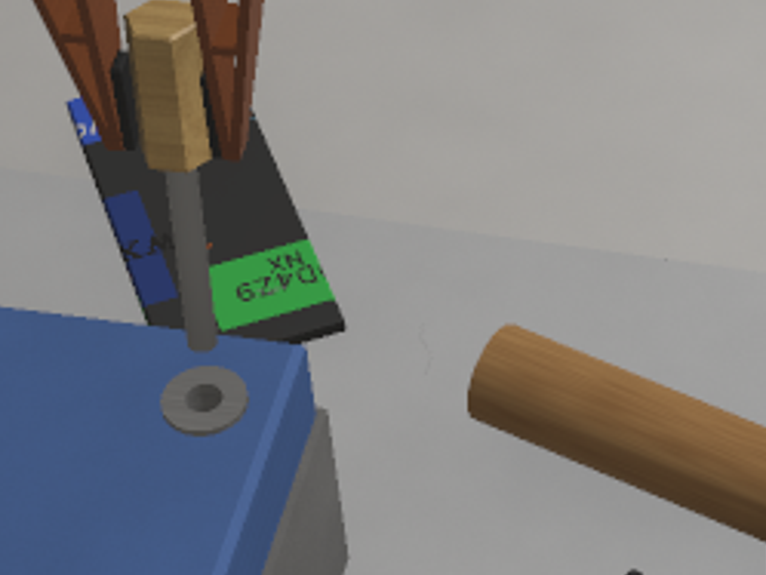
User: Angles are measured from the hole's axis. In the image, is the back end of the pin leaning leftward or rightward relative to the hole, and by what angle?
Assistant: Rightward, 3°
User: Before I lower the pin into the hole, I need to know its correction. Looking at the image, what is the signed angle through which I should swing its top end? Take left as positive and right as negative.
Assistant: 3°
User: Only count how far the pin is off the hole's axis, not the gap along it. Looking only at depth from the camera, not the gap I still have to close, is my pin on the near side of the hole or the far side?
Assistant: It's on the far side.
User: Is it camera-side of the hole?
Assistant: No.
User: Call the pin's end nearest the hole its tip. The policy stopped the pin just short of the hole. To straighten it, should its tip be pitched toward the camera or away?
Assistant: Its tip should be pitched away from the camera.
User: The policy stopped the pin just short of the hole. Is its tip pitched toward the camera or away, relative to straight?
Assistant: Its tip is pitched toward the camera.
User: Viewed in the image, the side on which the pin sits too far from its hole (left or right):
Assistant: Right
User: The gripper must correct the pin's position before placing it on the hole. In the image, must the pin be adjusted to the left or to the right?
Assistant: To the left
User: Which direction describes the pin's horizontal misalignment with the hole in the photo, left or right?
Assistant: Right
